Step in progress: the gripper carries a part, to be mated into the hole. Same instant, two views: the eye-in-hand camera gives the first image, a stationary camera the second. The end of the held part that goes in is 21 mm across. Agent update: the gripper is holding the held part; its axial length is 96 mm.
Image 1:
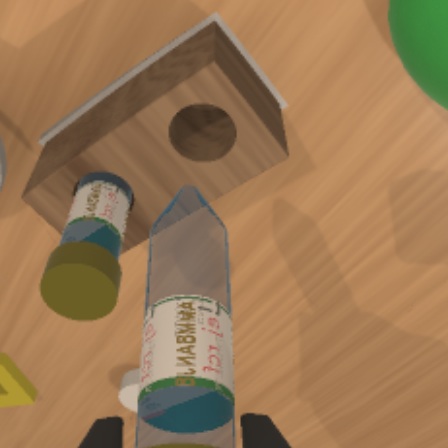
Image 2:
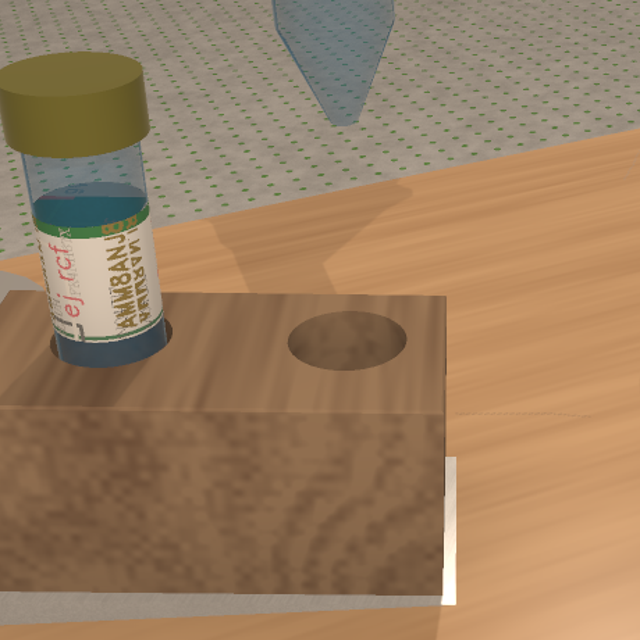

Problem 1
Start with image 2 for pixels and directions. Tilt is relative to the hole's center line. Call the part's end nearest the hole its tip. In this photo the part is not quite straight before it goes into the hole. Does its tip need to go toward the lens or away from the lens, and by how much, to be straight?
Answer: Toward the lens, 6°
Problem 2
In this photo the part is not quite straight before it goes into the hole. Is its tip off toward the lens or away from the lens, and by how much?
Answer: Away from the lens, 6°
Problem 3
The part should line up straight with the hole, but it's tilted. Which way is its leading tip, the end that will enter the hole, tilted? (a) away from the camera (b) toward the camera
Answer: a
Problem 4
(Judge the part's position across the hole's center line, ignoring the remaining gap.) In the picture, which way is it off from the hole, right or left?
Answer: right
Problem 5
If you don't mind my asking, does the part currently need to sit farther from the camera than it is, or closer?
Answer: closer
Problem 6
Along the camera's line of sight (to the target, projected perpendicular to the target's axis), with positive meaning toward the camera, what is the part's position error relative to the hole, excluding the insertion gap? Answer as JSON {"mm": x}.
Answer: {"mm": -5.1}
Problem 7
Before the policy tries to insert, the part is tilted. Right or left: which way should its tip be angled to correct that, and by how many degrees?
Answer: Left, 3 degrees
